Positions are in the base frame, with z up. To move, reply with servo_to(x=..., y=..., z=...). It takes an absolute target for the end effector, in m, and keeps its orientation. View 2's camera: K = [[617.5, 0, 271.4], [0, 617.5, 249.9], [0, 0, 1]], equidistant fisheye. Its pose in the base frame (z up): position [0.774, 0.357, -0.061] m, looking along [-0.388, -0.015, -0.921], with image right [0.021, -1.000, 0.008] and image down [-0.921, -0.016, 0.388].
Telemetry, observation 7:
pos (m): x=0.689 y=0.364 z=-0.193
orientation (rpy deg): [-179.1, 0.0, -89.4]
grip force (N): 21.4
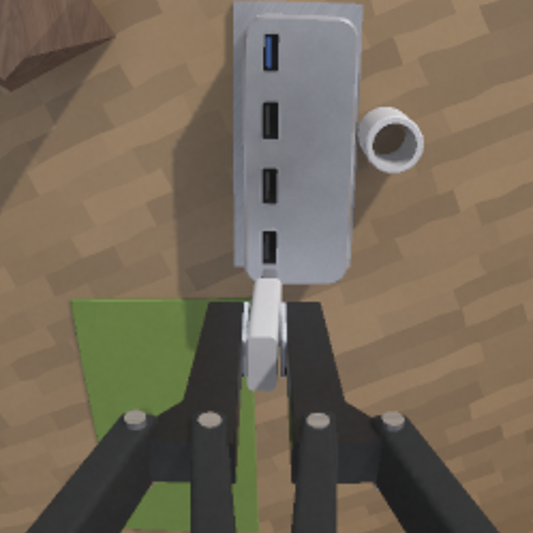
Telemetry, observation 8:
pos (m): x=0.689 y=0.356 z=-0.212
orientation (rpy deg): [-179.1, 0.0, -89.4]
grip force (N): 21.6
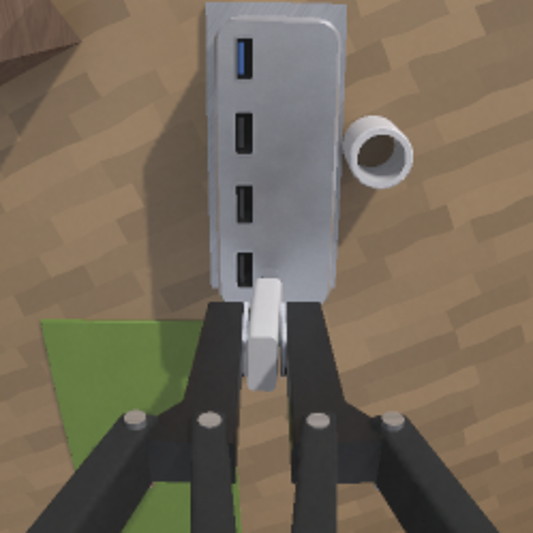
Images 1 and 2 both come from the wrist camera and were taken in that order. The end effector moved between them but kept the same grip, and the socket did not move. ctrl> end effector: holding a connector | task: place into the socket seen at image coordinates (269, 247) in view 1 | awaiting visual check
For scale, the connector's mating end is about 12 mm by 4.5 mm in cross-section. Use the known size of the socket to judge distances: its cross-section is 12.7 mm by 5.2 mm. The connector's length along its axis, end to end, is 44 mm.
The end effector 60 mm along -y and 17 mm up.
servo_to(x=0.689, y=0.296, z=-0.195)
